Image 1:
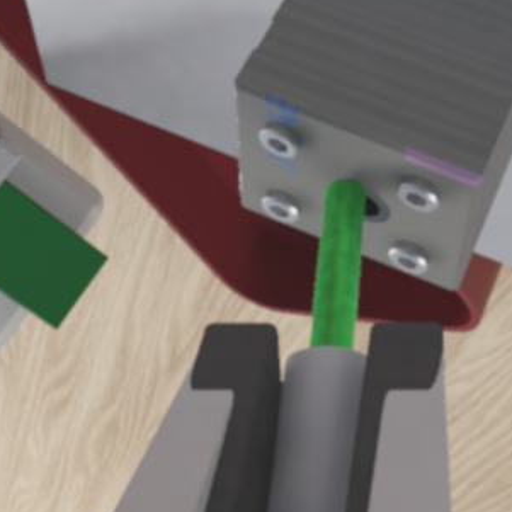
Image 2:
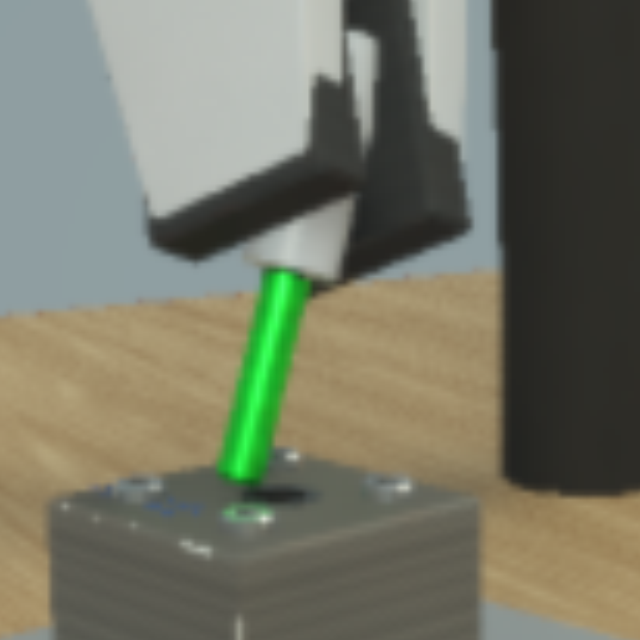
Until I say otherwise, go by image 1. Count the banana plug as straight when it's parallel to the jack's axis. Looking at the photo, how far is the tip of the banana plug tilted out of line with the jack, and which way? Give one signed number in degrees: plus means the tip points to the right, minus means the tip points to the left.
-19°

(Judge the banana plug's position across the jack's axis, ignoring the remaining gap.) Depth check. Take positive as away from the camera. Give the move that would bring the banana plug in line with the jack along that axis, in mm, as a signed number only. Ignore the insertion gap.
+3.3

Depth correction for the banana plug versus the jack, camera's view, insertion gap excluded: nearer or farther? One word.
farther

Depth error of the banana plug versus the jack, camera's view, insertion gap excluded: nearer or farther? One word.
nearer

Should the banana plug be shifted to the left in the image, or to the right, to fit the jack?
It should be shifted to the right.

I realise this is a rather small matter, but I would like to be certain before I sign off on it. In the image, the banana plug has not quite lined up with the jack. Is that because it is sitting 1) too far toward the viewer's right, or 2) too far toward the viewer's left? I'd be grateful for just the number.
2
